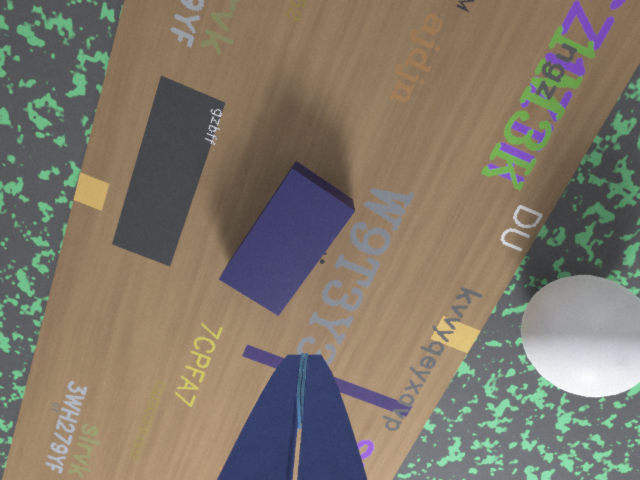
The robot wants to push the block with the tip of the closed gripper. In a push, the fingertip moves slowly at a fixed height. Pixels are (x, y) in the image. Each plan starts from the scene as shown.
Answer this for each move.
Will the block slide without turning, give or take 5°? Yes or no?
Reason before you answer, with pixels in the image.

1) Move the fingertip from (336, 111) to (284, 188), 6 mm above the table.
Center of mass: (287, 238)
Looking along the push, its line passes 18 mm right of the center of mass.
Pushing on the right turns it counterclockwise.
Answer: No

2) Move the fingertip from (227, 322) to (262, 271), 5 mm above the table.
Center of mass: (287, 238)
The line of the push goes through the center of mass.
That leaves almost no lever to turn it.
Answer: Yes

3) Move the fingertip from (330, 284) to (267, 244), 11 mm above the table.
Center of mass: (287, 238)
Looking along the push, its line passes 11 mm left of the center of mass.
Pushing on the left turns it clockwise.
Answer: No

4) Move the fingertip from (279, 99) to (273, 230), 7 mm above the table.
Center of mass: (287, 238)
Looking along the push, its line passes 9 mm right of the center of mass.
The fingertip meets that side 60° from head-on, so it slides along it, and the force ends up near the center of mass.
Answer: Yes

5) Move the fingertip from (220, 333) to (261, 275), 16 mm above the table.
Center of mass: (287, 238)
The line of the push goes through the center of mass.
That leaves almost no lever to turn it.
Answer: Yes
